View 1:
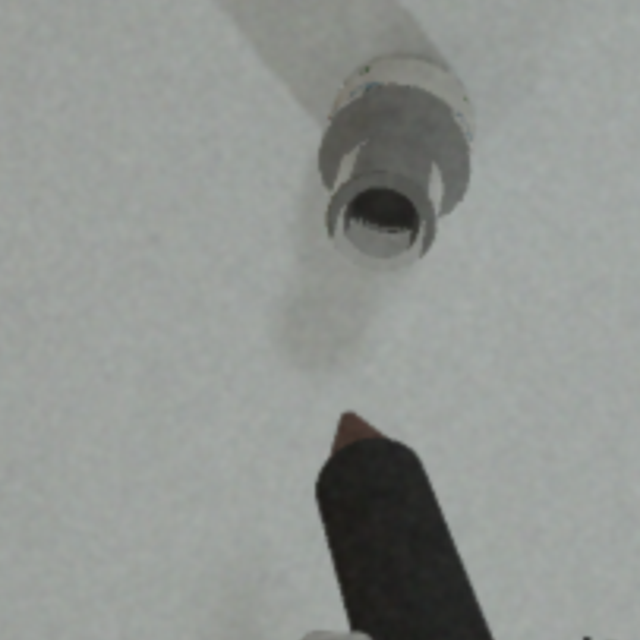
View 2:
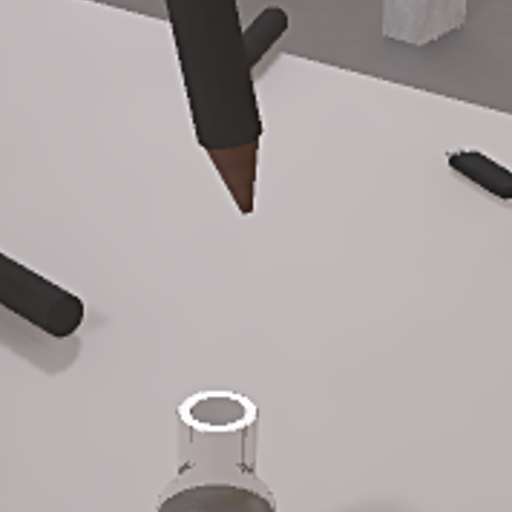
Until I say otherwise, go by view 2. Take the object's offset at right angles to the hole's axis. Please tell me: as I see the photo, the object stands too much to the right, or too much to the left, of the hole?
Too much to the right
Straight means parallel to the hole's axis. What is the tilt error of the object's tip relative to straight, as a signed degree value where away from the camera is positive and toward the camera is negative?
-9°
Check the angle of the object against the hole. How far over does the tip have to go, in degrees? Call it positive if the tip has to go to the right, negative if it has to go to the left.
-13°
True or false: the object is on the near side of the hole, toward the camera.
False
